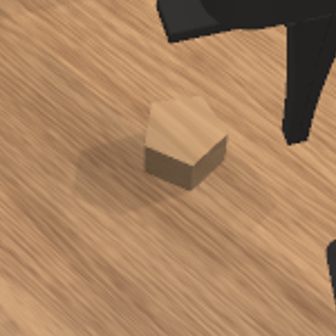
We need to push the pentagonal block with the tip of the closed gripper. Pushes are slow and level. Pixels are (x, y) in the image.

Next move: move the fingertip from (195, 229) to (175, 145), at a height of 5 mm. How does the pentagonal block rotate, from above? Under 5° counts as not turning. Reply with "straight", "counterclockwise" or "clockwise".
straight
